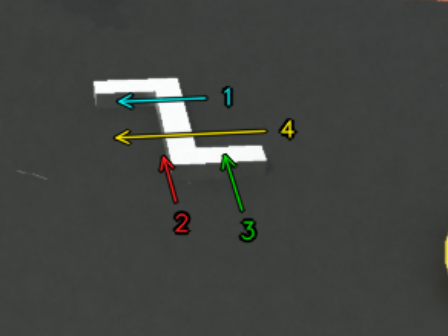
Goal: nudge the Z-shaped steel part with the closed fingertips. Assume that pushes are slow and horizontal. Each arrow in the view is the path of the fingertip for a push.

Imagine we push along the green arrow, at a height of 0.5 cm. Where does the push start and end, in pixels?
From [242, 210] to [224, 155]

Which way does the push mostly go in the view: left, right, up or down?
up

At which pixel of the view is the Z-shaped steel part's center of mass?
[174, 126]

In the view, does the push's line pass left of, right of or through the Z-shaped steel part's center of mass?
Right of it

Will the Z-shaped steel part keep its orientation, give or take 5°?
No
